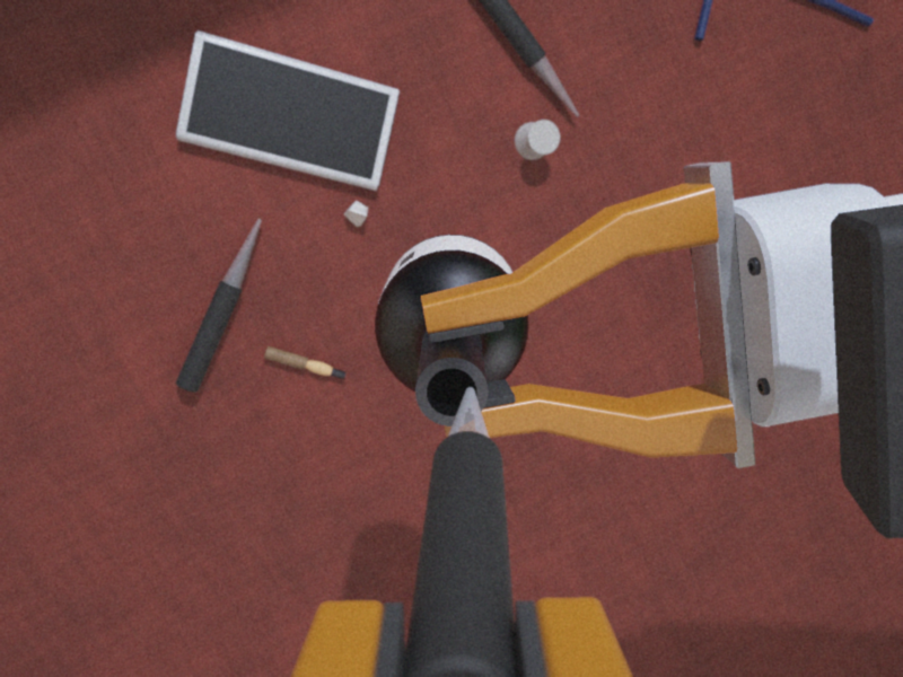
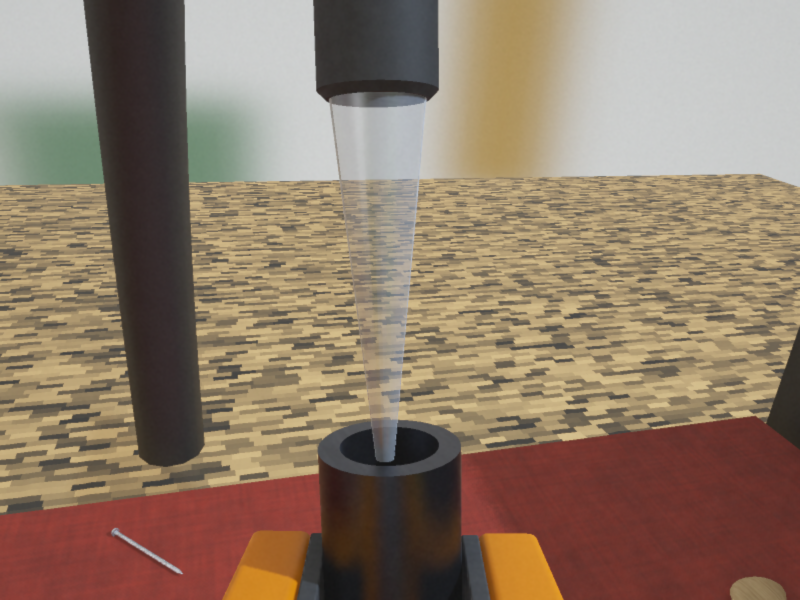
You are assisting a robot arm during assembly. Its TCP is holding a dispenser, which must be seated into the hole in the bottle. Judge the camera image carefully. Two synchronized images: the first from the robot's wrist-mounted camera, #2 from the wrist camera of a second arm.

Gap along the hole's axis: 0 mm
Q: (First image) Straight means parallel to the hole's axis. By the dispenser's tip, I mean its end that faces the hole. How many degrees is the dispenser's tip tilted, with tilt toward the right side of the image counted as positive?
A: 2°
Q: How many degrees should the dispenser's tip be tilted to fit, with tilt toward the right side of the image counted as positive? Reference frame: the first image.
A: -2°
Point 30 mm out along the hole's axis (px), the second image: (383, 219)
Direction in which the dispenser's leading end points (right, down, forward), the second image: [0.02, 0.99, 0.15]
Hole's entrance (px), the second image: (389, 445)
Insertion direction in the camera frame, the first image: [0.00, -0.26, 0.96]
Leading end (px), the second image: (385, 458)
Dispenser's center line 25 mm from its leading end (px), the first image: (468, 427)
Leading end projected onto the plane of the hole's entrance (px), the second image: (385, 460)
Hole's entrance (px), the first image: (451, 392)
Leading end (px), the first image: (470, 391)
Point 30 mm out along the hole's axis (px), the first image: (451, 436)
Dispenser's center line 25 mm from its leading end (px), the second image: (381, 261)
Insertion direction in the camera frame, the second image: [0.02, 0.98, 0.18]
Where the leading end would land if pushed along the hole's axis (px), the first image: (470, 391)
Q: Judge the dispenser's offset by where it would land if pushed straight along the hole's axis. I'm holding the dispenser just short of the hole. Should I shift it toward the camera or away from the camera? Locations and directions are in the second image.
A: I should shift it away from the camera.
